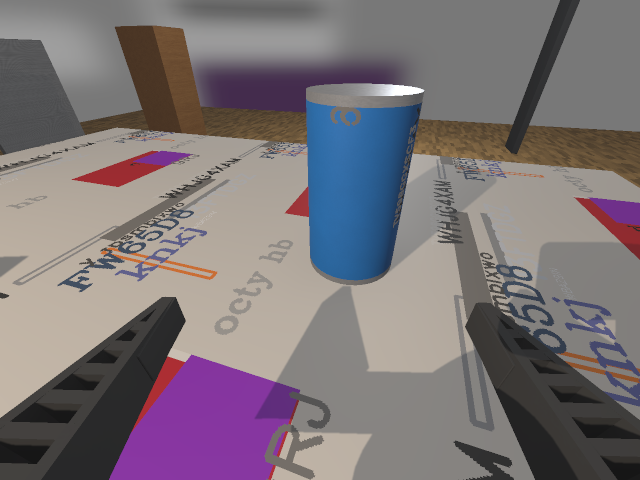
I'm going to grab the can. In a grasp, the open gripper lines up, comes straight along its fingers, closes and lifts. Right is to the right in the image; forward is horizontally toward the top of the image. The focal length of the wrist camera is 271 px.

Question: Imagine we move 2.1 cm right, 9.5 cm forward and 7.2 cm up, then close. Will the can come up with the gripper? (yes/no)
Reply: no
